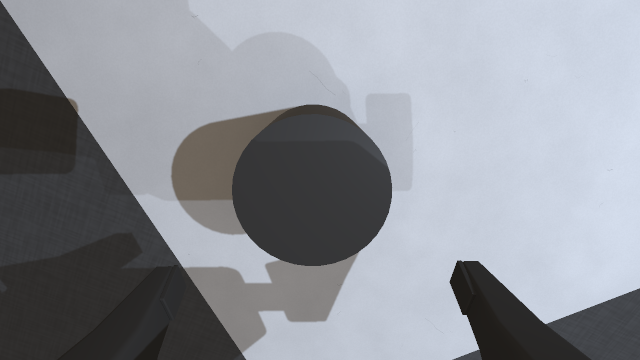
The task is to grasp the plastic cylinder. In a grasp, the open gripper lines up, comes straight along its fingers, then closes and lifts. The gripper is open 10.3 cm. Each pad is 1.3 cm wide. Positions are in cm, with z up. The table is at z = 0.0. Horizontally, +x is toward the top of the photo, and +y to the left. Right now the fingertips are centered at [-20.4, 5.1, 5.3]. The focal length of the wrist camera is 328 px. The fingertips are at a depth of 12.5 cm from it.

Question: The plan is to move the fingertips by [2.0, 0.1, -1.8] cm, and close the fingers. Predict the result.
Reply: It's held firmly, and lifts cleanly.

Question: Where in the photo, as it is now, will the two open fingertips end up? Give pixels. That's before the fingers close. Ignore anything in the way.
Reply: [190, 209] and [437, 205]

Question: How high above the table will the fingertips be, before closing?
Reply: 3.5 cm
